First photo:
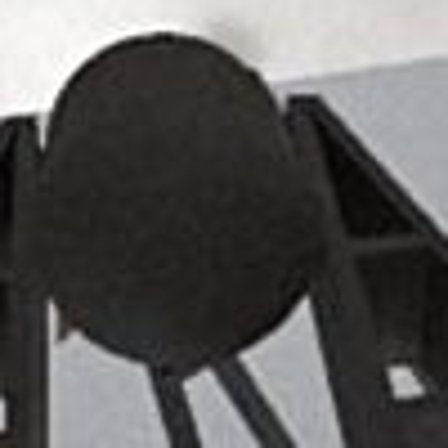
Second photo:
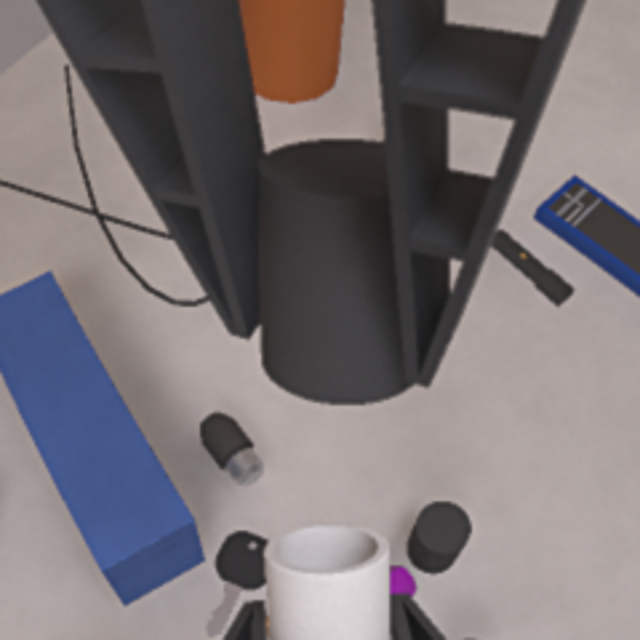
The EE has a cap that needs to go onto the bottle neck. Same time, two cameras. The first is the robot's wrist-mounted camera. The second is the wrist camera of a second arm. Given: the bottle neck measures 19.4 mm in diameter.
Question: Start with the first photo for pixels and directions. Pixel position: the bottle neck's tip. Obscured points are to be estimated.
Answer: (202,211)
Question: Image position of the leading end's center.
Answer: (161,144)
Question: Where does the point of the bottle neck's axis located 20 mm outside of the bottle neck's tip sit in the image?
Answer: (179,217)
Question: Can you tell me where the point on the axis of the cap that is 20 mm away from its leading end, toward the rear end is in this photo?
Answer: (171,199)
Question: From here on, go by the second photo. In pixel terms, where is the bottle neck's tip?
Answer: (327,546)
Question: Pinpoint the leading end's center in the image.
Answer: (343,359)
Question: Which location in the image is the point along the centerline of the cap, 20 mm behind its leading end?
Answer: (347,239)
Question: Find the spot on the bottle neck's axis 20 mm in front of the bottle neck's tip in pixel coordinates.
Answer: (323,423)
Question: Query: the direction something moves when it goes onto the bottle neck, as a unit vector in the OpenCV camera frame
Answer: [0.02, 0.97, 0.23]
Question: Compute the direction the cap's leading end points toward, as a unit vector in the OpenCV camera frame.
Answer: [-0.04, 0.84, 0.54]
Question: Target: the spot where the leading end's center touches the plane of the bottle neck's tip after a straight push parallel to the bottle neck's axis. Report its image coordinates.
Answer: (346,526)
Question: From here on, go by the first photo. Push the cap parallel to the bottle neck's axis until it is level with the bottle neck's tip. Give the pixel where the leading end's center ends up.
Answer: (196,148)
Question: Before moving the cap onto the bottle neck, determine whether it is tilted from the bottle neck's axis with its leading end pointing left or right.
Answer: Left
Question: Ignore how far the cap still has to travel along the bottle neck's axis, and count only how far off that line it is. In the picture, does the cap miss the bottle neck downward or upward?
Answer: It misses upward in the picture.
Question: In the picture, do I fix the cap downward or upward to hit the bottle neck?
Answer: Fix it downward in the picture.
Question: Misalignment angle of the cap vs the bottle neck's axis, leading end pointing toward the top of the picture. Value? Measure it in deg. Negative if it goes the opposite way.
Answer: 16
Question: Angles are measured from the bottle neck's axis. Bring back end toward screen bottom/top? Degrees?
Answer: Toward screen top, 16°
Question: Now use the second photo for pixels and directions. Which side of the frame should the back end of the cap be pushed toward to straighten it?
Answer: Left
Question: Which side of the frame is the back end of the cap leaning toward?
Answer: Right
